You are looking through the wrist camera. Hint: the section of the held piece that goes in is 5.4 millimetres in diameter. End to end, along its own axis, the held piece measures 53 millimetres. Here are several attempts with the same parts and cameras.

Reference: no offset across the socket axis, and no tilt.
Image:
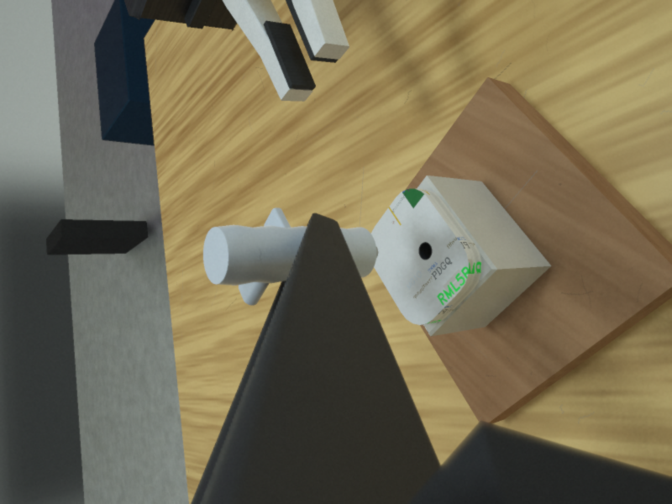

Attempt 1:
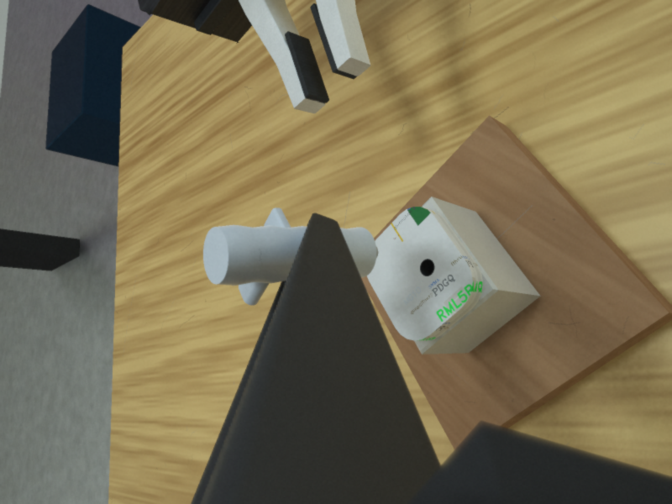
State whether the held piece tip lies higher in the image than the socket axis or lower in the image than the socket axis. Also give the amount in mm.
1.9 mm higher
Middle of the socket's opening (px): [427, 267]
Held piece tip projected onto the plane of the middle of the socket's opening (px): [424, 261]
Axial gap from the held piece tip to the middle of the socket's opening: 27.7 mm

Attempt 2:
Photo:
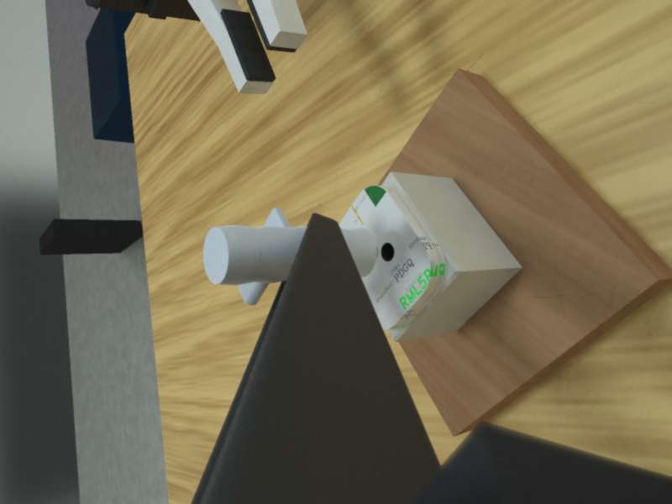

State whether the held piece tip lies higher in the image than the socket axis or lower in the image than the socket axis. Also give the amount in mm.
0.1 mm higher
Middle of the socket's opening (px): [387, 252]
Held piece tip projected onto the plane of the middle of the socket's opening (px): [388, 251]
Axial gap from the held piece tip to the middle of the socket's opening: 6.7 mm

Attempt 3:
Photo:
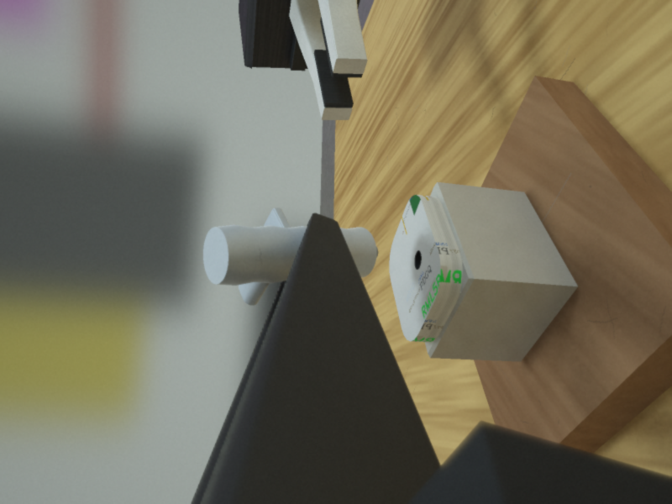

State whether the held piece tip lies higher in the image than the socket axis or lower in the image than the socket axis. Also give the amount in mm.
1.3 mm higher
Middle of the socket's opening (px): [417, 260]
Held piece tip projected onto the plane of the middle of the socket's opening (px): [415, 255]
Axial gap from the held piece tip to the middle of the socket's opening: 14.2 mm
